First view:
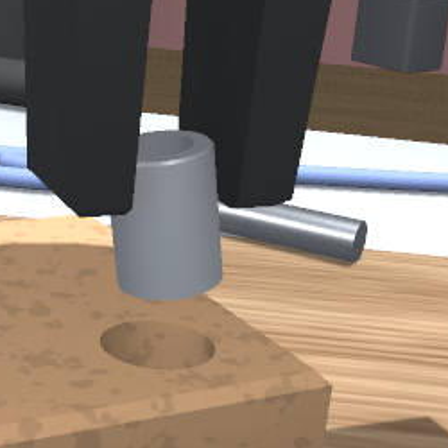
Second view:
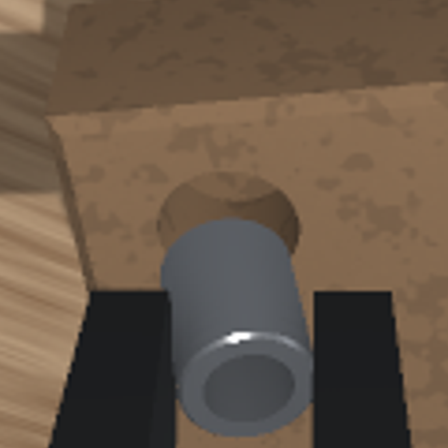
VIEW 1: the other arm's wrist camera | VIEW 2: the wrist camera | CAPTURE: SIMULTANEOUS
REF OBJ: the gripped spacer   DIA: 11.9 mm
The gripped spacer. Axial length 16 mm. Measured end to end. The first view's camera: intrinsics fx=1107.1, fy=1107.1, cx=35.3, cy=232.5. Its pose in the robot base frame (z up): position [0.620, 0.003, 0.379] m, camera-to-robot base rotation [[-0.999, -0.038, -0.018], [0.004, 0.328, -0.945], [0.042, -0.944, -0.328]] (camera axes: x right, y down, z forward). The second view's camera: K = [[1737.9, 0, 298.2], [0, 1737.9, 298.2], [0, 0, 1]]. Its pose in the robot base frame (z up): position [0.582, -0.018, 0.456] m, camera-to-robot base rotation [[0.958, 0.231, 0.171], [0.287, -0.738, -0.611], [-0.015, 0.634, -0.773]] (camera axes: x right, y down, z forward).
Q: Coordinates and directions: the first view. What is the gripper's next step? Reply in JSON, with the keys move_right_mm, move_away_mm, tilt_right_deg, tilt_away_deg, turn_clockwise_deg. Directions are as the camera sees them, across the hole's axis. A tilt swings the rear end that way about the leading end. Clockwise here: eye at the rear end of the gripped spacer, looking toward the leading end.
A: {"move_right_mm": -0.8, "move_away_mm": 2.2, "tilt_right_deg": 9, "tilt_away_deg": 4, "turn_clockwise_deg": 0}
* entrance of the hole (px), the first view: [157, 344]
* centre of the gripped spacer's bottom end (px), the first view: [169, 277]
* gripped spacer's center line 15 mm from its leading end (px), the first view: [158, 152]
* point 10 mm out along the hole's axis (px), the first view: [164, 265]
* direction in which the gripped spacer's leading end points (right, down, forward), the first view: [0.12, 0.92, 0.36]
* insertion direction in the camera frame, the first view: [-0.04, 0.94, 0.33]
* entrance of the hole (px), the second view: [228, 229]
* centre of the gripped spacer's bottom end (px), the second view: [225, 271]
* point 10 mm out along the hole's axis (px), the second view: [223, 295]
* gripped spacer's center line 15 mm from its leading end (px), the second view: [247, 383]
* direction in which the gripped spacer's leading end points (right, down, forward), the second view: [-0.15, -0.64, 0.76]
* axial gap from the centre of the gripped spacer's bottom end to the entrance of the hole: 9 mm
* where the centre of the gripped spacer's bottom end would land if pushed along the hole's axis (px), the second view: [230, 210]
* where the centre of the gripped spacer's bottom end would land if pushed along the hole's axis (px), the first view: [163, 352]

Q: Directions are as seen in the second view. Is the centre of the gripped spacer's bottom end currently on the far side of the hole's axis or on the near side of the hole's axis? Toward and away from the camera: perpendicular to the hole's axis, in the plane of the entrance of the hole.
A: near side
